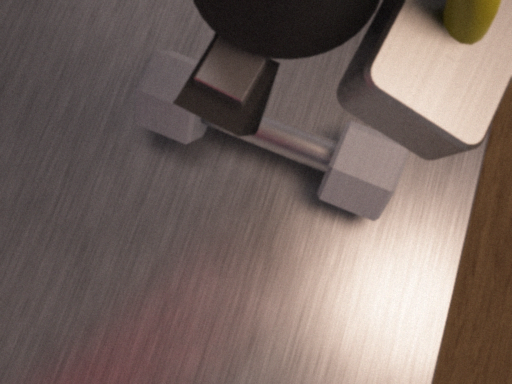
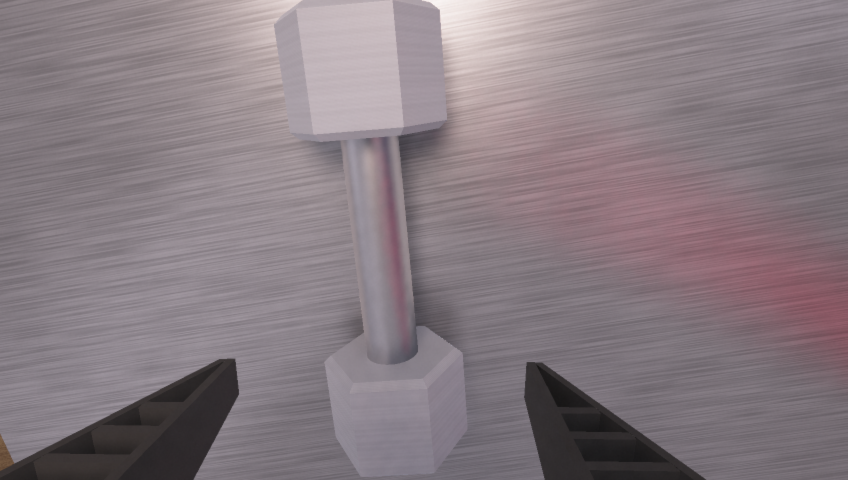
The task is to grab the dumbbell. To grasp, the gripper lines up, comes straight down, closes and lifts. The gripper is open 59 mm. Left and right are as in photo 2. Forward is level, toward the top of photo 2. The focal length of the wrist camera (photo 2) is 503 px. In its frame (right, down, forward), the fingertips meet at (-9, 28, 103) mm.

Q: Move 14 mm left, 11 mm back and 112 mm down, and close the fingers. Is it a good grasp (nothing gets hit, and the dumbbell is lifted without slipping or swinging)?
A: No

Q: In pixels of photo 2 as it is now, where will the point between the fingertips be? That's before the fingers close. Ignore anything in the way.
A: (374, 259)
